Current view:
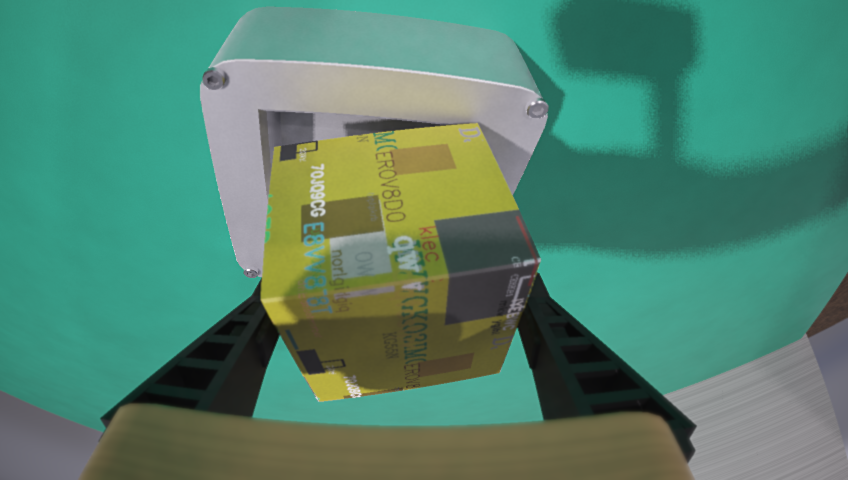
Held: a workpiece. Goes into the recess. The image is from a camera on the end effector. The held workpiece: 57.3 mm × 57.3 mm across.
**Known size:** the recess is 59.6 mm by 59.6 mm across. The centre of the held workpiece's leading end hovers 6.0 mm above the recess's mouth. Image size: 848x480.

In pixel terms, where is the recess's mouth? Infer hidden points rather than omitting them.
(360, 193)
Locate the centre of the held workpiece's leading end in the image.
(382, 205)
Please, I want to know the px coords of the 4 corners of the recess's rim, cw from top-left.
(265, 115), (471, 131), (431, 251), (278, 242)
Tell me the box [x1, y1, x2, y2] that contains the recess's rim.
[265, 115, 471, 251]
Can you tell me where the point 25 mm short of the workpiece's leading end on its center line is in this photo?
(393, 266)
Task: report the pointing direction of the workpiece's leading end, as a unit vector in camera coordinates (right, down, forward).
[-0.18, -0.74, 0.64]
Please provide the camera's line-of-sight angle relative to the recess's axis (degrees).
46
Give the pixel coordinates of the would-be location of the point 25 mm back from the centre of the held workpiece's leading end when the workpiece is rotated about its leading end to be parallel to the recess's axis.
(383, 270)
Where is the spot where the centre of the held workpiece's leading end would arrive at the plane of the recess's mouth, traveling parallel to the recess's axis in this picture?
(382, 191)
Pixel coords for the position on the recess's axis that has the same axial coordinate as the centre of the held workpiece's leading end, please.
(360, 207)
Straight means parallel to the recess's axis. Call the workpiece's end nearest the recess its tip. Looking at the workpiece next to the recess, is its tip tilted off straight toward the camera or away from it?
Its tip is tilted off away from the camera.
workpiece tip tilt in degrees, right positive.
-6
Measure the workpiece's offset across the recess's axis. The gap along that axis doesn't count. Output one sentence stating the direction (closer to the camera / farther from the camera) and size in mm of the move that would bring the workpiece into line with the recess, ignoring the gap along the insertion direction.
Move it 1 mm farther from the camera.
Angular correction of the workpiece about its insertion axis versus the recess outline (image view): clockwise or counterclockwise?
clockwise
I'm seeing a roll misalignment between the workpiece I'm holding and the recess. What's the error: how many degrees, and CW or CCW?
10° CCW
